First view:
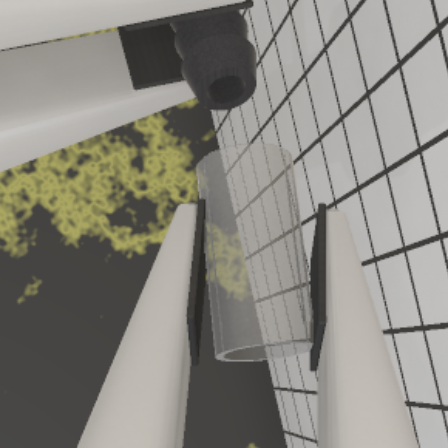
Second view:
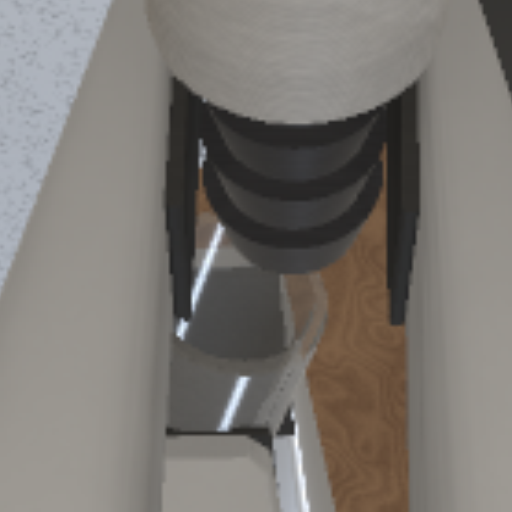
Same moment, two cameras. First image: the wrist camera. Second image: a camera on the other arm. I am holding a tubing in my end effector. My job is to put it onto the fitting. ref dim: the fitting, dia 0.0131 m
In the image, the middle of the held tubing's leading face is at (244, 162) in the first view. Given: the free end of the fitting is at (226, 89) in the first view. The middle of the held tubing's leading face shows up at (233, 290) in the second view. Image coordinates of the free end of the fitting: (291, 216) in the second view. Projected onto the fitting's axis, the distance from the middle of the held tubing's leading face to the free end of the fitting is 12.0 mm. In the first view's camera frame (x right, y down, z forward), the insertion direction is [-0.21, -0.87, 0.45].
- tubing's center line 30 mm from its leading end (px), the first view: (264, 340)
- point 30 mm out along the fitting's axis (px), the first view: (269, 240)
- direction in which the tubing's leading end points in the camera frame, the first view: [-0.10, -0.97, 0.24]
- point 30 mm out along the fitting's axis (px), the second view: (287, 398)
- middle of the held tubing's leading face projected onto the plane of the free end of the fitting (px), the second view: (231, 210)
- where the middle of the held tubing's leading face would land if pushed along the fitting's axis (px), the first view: (228, 107)

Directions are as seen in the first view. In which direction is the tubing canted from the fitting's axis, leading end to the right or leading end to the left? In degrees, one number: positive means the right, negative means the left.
9

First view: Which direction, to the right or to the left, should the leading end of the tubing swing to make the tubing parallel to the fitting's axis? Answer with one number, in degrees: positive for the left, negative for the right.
9

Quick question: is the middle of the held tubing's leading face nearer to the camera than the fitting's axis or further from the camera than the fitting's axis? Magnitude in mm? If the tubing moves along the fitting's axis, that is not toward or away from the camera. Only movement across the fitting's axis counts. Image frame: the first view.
further, 4.6 mm

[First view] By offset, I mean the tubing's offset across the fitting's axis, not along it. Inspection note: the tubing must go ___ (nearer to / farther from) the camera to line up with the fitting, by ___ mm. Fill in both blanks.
Nearer to, 4.6 mm

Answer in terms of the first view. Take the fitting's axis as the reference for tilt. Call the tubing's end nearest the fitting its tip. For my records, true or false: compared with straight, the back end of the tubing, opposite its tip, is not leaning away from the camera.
False

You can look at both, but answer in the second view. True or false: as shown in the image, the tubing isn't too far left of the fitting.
False

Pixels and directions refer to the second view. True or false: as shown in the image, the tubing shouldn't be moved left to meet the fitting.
True

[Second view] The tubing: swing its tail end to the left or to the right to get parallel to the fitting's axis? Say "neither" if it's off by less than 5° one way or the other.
right
